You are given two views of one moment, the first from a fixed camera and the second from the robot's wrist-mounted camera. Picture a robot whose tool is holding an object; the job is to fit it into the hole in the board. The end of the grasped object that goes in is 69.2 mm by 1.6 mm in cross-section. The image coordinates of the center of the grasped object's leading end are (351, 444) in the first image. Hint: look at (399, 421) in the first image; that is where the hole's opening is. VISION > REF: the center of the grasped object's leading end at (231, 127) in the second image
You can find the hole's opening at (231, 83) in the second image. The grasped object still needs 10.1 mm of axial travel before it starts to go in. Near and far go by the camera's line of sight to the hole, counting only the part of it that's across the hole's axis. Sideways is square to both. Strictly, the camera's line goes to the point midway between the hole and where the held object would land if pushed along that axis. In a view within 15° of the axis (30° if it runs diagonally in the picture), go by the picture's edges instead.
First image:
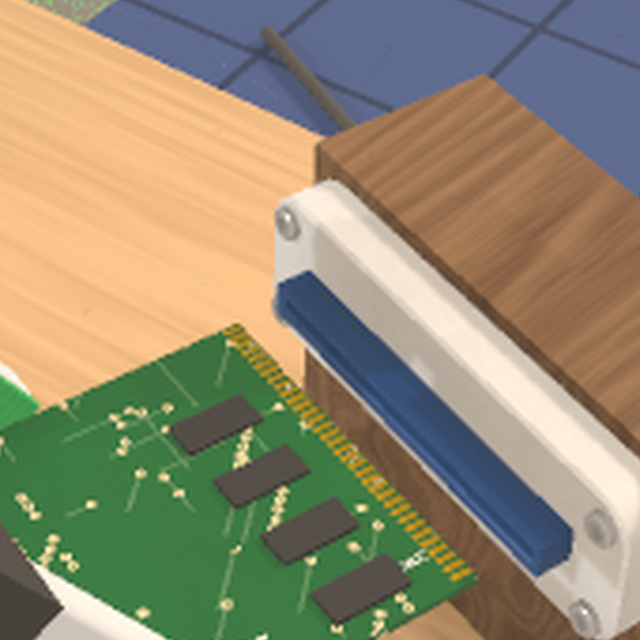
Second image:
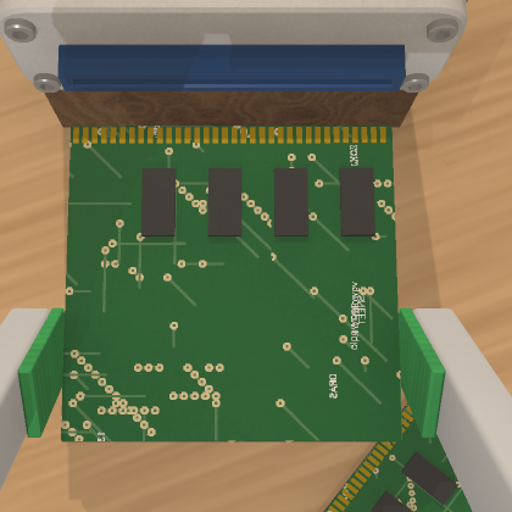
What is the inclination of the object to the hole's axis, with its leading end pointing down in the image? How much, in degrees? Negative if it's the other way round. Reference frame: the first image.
0

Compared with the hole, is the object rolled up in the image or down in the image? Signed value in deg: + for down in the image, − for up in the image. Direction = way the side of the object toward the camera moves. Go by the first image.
0
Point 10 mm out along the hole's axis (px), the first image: (352, 445)
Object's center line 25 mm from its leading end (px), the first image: (227, 506)
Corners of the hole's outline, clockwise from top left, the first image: (284, 299), (529, 548), (528, 559), (284, 310)
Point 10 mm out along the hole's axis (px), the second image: (231, 126)
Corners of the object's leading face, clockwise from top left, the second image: (77, 125), (385, 125), (384, 128), (78, 128)
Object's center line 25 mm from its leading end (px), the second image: (231, 238)
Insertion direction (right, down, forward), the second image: [0.00, -0.99, 0.14]
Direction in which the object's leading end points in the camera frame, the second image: [0.00, -0.99, 0.14]
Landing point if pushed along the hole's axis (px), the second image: (231, 83)
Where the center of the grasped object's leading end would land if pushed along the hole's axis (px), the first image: (399, 421)
